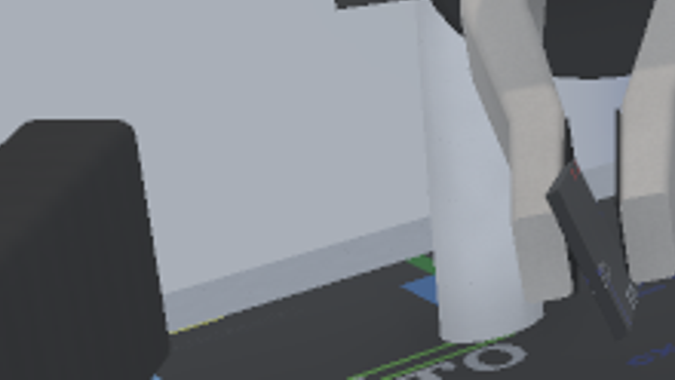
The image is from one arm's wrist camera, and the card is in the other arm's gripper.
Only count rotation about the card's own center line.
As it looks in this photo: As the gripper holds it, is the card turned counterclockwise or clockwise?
counterclockwise
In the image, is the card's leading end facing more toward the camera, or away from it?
toward
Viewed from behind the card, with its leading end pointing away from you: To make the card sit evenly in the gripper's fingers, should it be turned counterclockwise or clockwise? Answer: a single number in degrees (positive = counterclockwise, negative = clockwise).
20.5
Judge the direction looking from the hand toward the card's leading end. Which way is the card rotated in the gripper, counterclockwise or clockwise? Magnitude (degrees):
clockwise, 20.5 deg
